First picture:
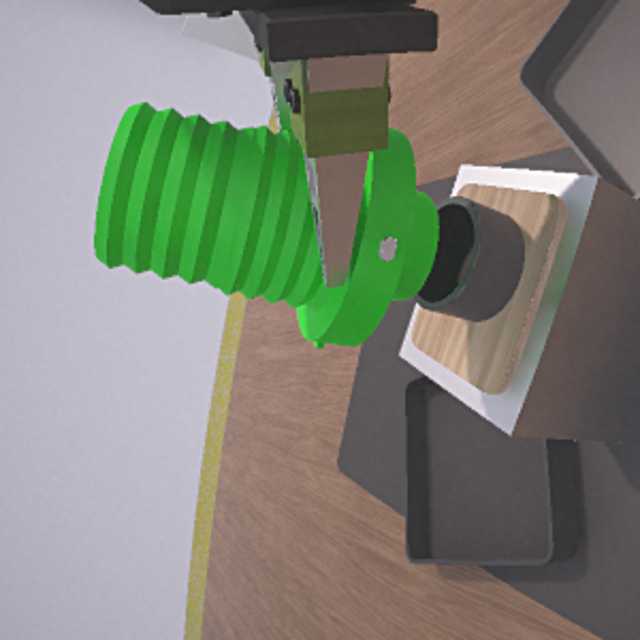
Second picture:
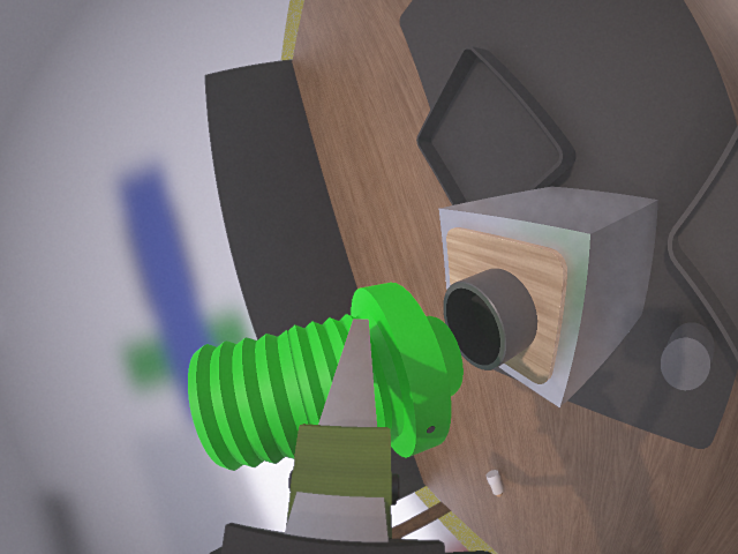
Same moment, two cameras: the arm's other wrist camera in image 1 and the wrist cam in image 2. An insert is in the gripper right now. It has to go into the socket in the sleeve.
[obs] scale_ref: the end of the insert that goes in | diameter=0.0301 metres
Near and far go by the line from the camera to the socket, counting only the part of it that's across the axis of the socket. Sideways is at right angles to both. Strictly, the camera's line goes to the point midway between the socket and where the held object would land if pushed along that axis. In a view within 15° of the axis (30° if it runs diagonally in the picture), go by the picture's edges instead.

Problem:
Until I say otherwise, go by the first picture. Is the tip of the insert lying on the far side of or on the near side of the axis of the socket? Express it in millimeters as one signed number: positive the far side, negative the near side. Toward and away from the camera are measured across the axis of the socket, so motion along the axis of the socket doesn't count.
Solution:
-6.5
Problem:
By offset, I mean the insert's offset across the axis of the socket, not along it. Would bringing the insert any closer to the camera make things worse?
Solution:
Yes
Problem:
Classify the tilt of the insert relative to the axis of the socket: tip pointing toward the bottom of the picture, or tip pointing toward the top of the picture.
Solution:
Up
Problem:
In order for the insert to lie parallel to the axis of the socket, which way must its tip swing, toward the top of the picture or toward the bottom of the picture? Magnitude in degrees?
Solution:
4.4° down
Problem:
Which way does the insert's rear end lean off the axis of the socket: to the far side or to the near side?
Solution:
Far side
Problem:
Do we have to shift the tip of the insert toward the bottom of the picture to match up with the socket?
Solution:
No
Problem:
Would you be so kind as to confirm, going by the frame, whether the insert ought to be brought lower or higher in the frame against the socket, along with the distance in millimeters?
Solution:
Higher, 1.2 mm
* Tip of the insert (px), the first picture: (413, 247)
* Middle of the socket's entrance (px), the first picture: (441, 252)
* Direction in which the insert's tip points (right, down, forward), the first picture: [0.91, 0.19, 0.37]
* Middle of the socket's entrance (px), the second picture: (470, 327)
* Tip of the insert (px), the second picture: (440, 355)
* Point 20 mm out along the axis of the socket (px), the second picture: (425, 349)
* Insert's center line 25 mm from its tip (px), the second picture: (374, 375)
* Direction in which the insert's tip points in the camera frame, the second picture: [0.93, -0.17, 0.32]
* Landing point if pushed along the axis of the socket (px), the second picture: (469, 341)
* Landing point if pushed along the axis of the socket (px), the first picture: (451, 260)
